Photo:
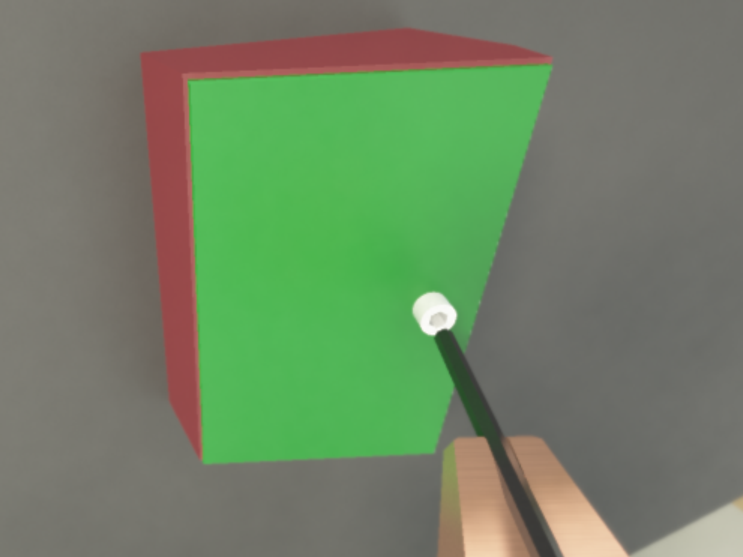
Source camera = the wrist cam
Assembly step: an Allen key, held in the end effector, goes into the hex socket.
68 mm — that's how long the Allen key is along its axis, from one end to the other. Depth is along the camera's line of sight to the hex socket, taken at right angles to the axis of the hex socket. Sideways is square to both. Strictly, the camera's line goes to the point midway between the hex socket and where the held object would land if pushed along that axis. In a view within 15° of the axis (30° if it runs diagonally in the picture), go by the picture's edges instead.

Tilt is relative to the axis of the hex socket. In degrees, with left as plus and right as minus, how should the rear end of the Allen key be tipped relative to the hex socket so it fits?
-5°

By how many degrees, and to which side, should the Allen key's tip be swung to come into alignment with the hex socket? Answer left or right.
5 degrees, left

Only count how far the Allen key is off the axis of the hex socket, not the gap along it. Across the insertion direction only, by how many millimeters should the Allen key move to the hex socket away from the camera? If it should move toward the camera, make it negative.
+1.2 mm

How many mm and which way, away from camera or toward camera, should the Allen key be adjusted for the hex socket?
1.2 mm away from the camera.

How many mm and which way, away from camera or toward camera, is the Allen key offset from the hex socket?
1.2 mm toward the camera.

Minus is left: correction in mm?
0.9 mm
